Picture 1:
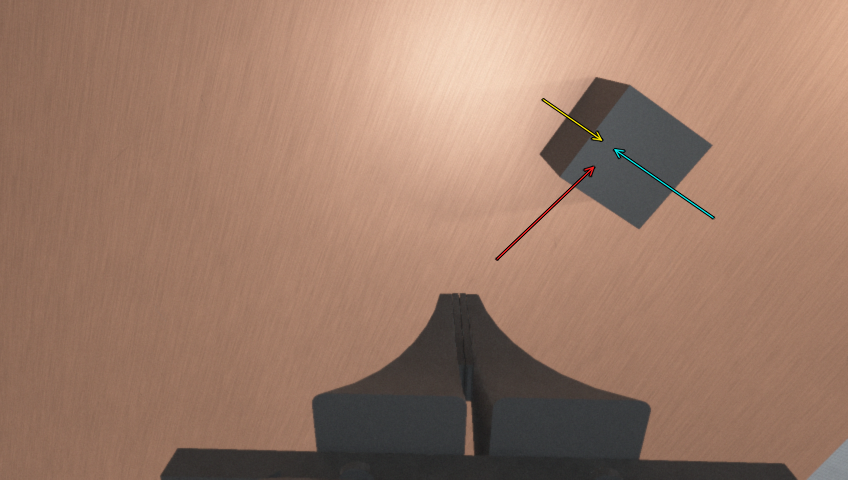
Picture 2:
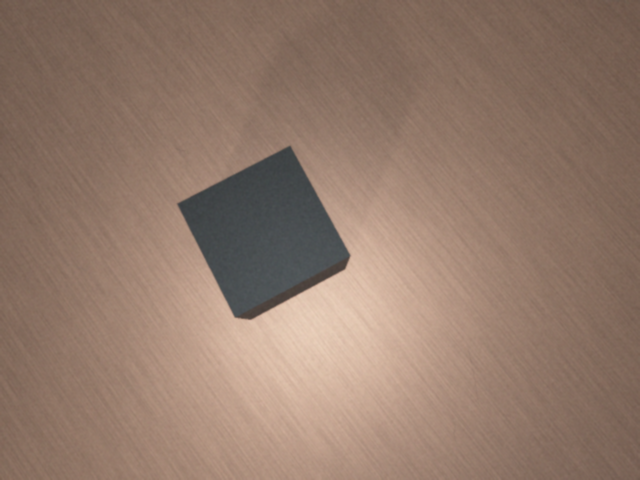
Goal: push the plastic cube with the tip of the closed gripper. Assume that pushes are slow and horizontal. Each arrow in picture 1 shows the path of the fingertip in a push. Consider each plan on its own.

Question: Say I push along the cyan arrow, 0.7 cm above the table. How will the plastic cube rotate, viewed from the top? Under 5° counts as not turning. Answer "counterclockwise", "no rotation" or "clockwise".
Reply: no rotation

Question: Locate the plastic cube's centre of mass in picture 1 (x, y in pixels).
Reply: [616, 150]

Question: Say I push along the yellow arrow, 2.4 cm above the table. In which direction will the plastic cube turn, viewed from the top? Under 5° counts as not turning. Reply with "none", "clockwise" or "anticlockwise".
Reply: none
